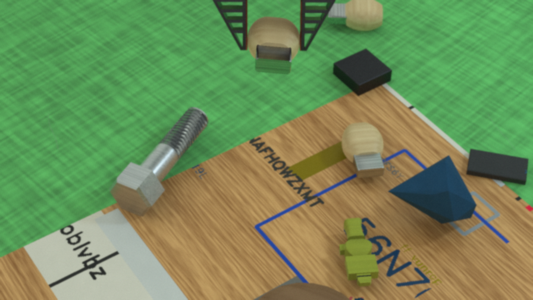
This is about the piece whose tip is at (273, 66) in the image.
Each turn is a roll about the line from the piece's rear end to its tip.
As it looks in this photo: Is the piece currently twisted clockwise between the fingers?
Yes

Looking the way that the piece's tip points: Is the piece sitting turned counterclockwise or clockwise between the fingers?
Counterclockwise
